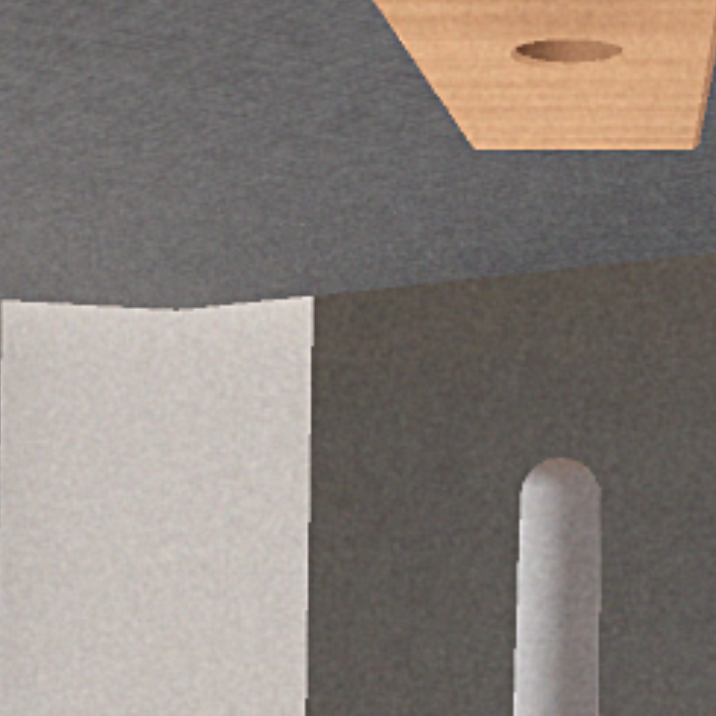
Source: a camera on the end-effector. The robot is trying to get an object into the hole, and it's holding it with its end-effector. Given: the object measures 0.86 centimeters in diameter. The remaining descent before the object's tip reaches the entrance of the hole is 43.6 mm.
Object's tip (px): [561, 460]
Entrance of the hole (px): [569, 54]
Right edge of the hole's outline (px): [622, 55]
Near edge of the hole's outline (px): [569, 40]
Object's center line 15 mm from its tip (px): [558, 596]
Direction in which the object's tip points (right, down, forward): [0.03, -0.94, 0.35]
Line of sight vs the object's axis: 72°
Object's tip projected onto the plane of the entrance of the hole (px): [568, 61]

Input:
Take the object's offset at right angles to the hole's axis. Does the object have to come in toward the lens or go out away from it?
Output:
in

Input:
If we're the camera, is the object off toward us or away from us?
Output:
away from us

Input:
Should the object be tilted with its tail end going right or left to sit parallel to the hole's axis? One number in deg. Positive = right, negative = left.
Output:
0

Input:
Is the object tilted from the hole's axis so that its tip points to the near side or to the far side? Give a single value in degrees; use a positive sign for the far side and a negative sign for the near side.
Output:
20
